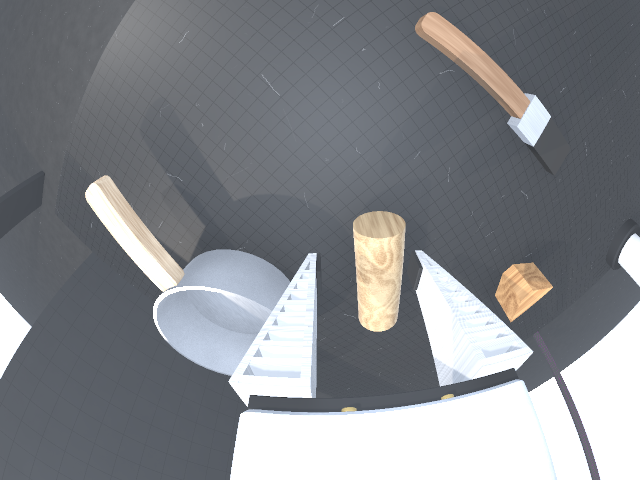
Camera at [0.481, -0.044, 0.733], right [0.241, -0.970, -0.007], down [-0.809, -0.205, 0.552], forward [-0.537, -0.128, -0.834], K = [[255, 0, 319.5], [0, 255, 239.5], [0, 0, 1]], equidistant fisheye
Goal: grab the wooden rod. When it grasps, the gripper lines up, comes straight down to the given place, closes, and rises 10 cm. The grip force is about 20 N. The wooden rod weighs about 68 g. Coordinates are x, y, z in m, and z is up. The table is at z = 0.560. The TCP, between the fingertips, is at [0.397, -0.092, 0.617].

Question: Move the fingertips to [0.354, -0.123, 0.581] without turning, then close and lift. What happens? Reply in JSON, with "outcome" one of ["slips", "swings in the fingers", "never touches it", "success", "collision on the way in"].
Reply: {"outcome": "success"}
